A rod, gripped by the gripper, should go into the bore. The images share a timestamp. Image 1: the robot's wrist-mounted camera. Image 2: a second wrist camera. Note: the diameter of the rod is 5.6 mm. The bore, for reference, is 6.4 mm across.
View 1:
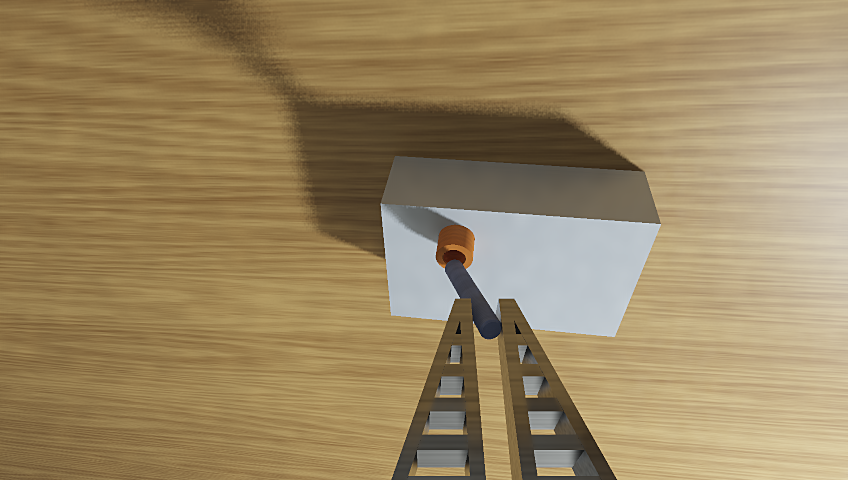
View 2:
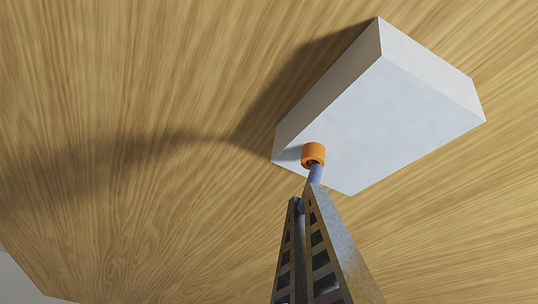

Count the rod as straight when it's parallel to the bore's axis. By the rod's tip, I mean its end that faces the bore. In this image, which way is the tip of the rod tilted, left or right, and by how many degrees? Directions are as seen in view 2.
Right, 6 degrees
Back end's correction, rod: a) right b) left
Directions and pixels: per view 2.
a
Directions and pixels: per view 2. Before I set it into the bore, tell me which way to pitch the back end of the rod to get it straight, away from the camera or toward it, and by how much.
Away from the camera by 28°
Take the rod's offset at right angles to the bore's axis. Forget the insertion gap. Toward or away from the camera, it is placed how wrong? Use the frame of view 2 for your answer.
Too far away from the camera
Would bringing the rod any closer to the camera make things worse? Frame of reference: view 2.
No
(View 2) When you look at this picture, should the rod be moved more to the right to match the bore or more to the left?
left
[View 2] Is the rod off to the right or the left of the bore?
It's off to the right.
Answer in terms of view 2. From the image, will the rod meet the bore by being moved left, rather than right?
Yes
